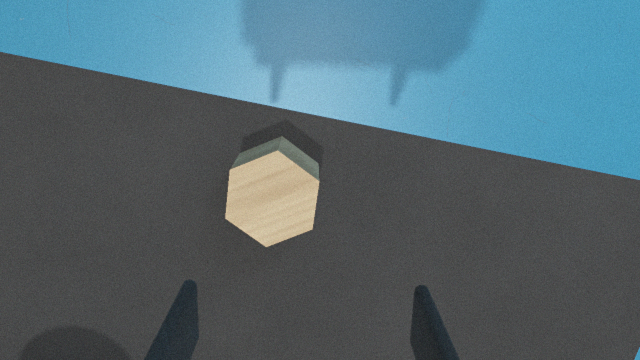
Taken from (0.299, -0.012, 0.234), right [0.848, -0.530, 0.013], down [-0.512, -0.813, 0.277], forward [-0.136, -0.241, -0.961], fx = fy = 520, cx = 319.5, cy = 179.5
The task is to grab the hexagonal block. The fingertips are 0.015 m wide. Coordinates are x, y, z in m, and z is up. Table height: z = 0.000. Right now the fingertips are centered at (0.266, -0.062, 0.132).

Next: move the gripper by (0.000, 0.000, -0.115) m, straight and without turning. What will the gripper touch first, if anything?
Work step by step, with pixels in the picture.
Path of the gripper's tip: (305, 311) to (309, 173)
Height above the table: 0.132 m to 0.016 m
After 0.103 m, a finger hits the hexagonal block at (247, 164).
Answer: The hexagonal block
